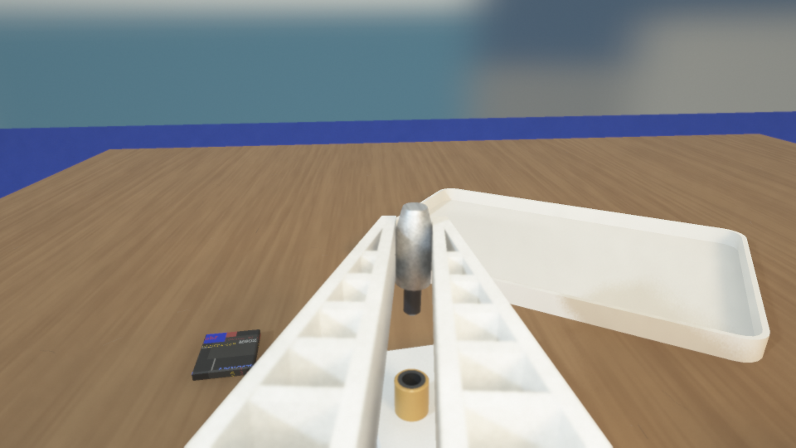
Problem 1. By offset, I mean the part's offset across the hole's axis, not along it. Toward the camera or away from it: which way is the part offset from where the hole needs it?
Away

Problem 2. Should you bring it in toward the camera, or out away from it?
In toward the camera

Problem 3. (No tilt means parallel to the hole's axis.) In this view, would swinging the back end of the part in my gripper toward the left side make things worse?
No

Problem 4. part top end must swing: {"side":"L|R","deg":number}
{"side":"L","deg":1.6}
